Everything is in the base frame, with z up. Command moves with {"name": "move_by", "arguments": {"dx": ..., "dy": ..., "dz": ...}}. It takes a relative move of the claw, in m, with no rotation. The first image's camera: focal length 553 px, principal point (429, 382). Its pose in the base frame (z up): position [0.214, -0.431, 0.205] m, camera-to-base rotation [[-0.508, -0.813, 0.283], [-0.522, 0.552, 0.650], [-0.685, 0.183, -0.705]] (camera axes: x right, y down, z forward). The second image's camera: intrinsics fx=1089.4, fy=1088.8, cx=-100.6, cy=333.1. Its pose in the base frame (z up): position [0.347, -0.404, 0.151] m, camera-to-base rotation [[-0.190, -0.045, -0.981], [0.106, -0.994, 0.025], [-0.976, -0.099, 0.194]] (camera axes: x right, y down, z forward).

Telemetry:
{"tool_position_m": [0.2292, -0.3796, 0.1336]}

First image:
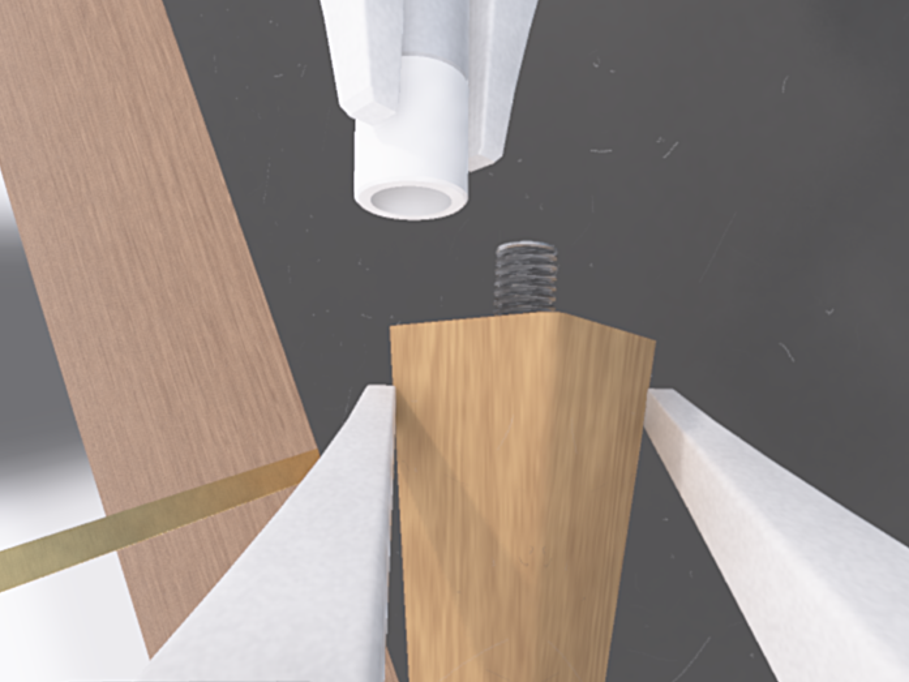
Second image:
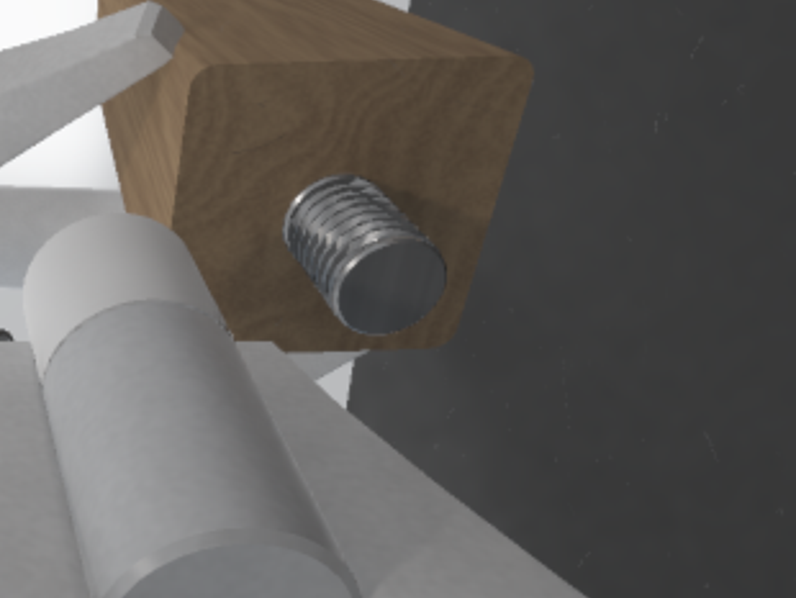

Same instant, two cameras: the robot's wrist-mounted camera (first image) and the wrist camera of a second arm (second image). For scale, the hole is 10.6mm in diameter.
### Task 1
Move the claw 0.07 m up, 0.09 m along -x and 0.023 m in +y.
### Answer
{"name": "move_by", "arguments": {"dx": -0.0900, "dy": 0.0230, "dz": 0.0700}}
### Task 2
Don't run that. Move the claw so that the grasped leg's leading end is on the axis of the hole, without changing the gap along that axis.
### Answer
{"name": "move_by", "arguments": {"dx": 0.0050, "dy": -0.0020, "dz": 0.0239}}
